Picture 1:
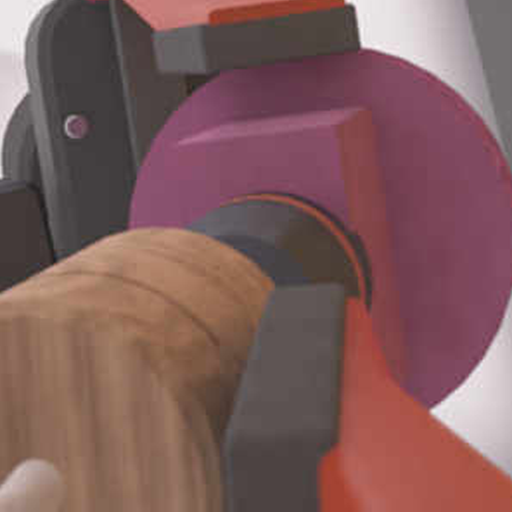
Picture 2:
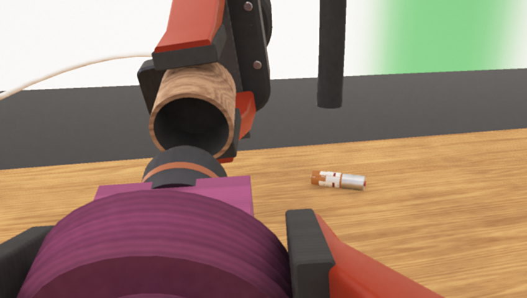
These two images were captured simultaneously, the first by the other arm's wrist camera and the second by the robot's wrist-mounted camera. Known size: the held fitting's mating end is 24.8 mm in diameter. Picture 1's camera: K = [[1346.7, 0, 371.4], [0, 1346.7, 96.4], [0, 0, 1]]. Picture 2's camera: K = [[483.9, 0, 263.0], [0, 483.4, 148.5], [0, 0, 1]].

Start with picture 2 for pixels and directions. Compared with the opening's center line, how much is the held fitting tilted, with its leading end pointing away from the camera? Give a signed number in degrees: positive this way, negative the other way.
1
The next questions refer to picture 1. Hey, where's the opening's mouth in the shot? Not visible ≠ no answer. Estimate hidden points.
(165, 373)
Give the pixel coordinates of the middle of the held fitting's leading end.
(236, 321)
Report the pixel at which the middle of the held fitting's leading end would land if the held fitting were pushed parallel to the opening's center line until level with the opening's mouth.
(164, 387)
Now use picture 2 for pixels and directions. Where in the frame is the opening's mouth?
(191, 130)
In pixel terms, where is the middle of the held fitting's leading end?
(187, 173)
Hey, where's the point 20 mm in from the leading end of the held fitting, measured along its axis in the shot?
(180, 219)
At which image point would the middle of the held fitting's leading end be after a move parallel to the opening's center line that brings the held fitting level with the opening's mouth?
(195, 129)
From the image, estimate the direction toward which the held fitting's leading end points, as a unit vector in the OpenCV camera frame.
[-0.03, -0.57, 0.82]
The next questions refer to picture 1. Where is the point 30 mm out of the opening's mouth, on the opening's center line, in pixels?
(251, 297)
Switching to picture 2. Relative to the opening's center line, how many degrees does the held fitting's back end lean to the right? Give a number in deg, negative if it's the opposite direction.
0
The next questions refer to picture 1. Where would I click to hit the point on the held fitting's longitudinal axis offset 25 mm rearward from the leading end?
(288, 273)
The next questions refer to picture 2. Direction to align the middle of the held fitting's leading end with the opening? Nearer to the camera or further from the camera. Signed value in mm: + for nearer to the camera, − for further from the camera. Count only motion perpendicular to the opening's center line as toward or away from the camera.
-0.7
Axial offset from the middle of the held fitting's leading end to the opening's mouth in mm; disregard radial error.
24.3 mm
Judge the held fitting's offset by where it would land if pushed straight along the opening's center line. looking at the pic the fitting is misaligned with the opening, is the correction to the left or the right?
to the left
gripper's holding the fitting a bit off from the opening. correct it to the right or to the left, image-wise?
to the left
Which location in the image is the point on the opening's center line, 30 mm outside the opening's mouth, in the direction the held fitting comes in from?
(181, 186)
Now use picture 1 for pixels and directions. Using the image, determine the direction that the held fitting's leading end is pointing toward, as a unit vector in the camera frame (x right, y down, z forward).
[-0.18, 0.09, -0.98]
